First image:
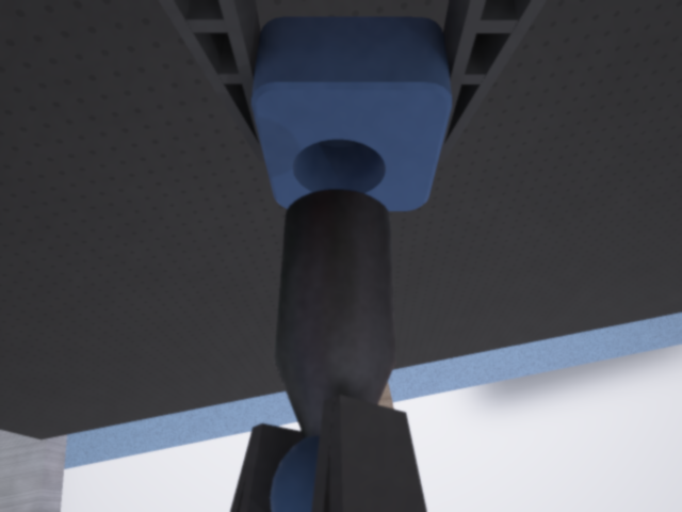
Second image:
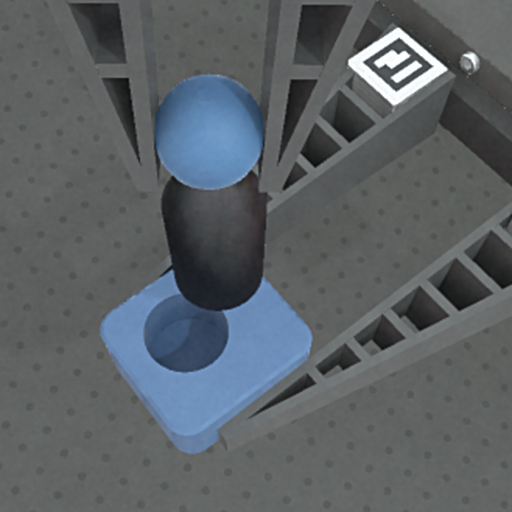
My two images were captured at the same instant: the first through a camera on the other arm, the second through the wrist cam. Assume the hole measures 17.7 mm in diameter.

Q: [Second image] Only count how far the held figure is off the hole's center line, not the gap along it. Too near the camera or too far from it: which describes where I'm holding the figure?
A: Too far from it.
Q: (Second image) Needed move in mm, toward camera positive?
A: 4 mm
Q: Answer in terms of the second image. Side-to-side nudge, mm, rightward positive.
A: -8 mm
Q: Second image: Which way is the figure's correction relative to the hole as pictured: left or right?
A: Left
